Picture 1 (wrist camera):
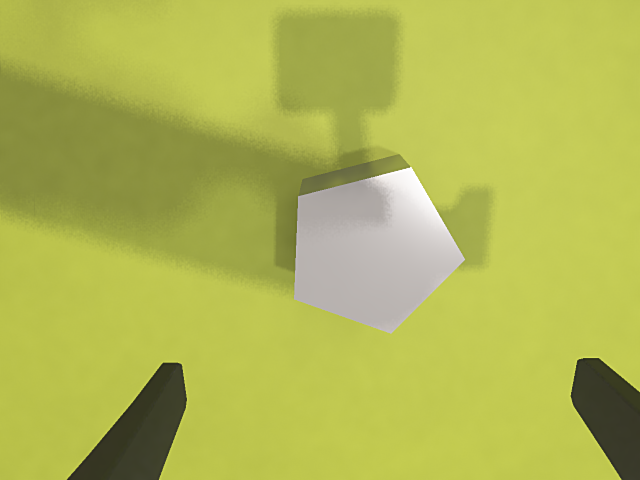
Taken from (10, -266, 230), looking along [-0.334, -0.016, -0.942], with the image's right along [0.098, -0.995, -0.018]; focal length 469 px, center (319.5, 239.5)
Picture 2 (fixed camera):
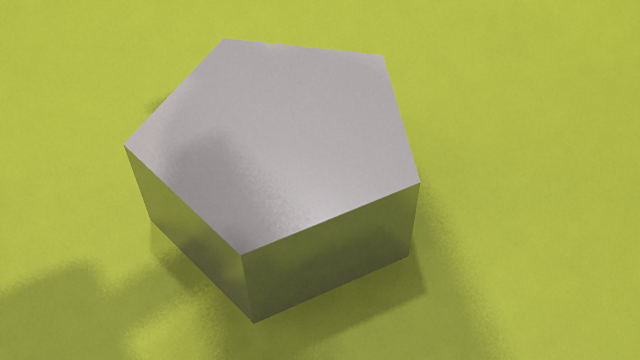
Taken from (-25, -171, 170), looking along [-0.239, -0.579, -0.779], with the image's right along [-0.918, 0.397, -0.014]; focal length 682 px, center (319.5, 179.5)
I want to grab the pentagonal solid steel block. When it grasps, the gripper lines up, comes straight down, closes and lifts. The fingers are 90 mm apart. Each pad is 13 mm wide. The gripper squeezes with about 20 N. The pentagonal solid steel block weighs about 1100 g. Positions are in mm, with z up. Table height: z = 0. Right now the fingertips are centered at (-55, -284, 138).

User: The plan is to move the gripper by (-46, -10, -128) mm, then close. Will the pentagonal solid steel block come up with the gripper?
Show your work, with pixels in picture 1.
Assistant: Open fingertips: (274, 306) and (447, 303)
Their height above the table: 10 mm
Way in: clear.
The fingers overlap it by 25 mm from their tips.
They meet a corner or a slope.
That's too steep for friction to hold.
Answer: No

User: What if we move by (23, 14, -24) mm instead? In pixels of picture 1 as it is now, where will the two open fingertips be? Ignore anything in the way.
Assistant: (158, 249) and (502, 243)
